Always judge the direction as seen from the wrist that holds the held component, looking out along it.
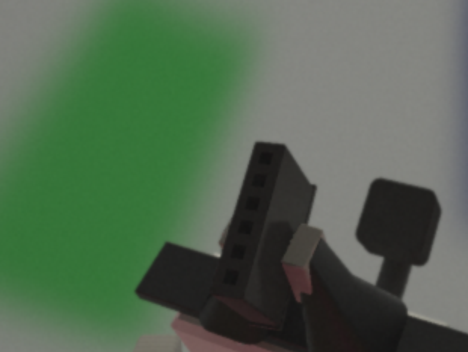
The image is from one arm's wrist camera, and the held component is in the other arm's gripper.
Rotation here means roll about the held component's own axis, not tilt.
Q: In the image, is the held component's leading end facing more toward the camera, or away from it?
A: toward

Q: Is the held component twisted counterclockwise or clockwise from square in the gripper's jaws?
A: clockwise

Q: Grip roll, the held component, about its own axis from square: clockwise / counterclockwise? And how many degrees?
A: clockwise, 7°
